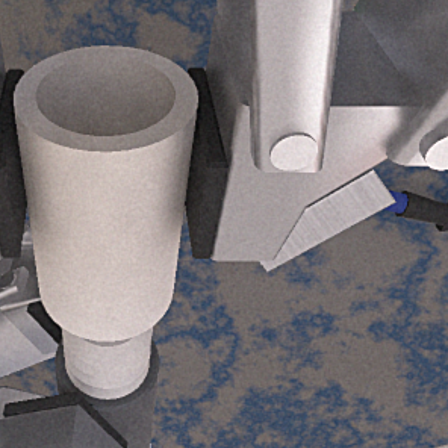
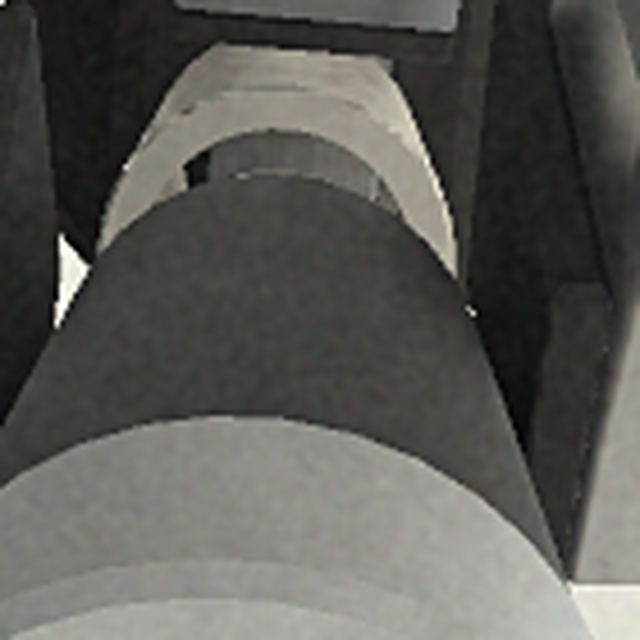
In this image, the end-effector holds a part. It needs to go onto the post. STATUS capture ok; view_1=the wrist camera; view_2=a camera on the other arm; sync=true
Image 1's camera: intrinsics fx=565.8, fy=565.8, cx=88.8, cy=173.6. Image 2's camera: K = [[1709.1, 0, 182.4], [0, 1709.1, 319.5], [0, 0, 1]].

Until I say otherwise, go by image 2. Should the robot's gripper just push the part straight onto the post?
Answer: Yes. It's lined up and straight, so slide it straight on.
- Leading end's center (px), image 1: (106, 282)
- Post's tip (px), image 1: (106, 313)
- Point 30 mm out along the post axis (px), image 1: (106, 192)
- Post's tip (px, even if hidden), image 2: (274, 302)
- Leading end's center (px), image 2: (275, 263)
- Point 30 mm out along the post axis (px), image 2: (281, 200)
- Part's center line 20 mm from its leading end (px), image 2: (280, 201)
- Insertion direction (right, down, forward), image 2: [-0.07, 0.26, -0.96]
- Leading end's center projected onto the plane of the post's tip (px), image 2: (272, 299)
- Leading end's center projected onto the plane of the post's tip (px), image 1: (106, 313)
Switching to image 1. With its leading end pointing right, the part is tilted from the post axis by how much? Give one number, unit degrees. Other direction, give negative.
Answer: 0
